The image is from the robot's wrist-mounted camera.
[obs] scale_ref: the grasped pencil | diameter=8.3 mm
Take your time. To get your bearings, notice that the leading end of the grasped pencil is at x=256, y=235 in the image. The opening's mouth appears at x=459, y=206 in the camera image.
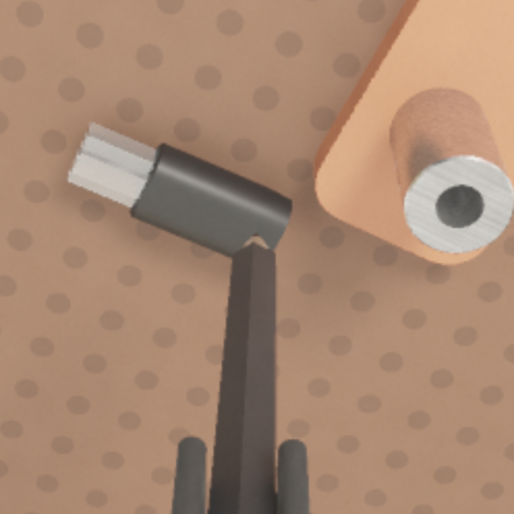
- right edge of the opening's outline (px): x=484, y=203
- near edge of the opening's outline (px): x=457, y=185
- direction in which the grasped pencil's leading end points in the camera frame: [0.03, -0.31, 0.95]
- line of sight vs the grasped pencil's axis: 19.2°
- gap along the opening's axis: 7.3 mm
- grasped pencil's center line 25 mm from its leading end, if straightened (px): x=255, y=310
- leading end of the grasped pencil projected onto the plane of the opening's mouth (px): x=256, y=215

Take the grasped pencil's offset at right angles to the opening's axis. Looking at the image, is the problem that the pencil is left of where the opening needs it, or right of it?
It's left of it.

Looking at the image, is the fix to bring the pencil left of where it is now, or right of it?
The fix is to bring it right.

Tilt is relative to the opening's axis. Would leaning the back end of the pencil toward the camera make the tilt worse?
Yes

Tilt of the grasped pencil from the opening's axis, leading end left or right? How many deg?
0.9° left
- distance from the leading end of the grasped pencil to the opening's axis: 37.0 mm
